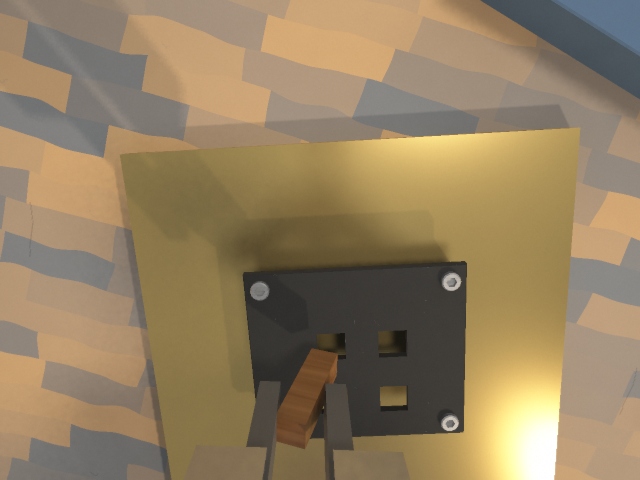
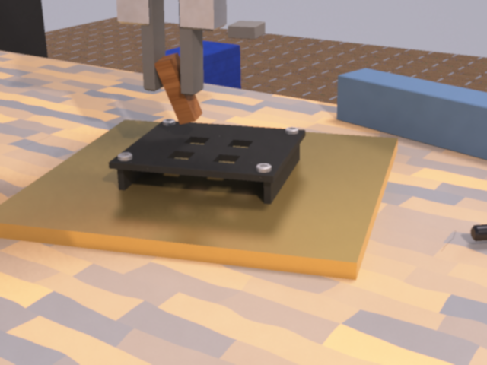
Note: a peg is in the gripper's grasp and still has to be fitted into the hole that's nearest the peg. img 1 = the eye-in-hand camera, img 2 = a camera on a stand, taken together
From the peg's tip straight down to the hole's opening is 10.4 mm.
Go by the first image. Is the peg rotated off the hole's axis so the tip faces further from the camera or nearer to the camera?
Nearer

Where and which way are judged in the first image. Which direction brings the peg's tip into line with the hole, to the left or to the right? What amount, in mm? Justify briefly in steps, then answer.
Tip at (324, 361), hole at (331, 346)
Gap along the axis ≈ 10.4 mm
Pushed straight in, it lands at (324, 346)
Its miss has a component of 6.9 px to the left
Scale that way ≈ 2.9 px/mm
Offset = 6.9 / 2.9 = 2.4 mm
So: Right, 2.4 mm

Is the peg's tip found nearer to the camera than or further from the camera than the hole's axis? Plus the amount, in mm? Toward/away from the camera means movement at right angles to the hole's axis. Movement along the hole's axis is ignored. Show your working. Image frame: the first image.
The first image: tip at (324, 361), hole at (331, 346)
The second image: tip at (191, 118), hole at (197, 140)
Let g be the gap along the axis, d the offset away from the first image's camera, and s the offset to the right in the first image
s ≈ -2.4 mm
In the first image it looks 4.7 mm out along the axis: 0.45 g + 0.89 d + 0.01 s = 4.7
In the second image it looks 10.2 mm out along the axis: 0.95 g - 0.29 d - 0.12 s = 10.2
Solving: g = 10.4 mm, d = 0.0 mm
So: 0.0 mm

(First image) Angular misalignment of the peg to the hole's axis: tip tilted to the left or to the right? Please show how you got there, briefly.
Tip at (324, 361)
30 mm back along its center line: (291, 430)
If it were straight, that would be at (323, 419)
The difference has a component of 33.0 px to the left
At about 3.8 px/mm, that's 33.0 / 3.8 = 8.7 mm
Its rear end leans asin(8.7 / 30) = 17° that way, so its tip points to the right
So: Right

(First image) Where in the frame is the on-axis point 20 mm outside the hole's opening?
(331, 377)

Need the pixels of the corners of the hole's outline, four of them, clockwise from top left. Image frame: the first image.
(316, 334), (344, 333), (346, 359), (317, 360)

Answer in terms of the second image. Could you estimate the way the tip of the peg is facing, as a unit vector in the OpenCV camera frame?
[0.35, 0.85, 0.39]

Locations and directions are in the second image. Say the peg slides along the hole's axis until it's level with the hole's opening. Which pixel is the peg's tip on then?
(192, 140)

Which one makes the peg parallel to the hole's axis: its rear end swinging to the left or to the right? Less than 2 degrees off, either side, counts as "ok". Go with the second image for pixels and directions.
Right

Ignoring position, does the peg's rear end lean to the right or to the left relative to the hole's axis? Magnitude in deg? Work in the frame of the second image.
Left, 19 degrees

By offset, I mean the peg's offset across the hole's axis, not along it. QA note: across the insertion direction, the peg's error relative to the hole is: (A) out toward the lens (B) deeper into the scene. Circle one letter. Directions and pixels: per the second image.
B

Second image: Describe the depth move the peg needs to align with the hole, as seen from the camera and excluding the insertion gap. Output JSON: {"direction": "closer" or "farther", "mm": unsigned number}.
{"direction": "closer", "mm": 0.9}
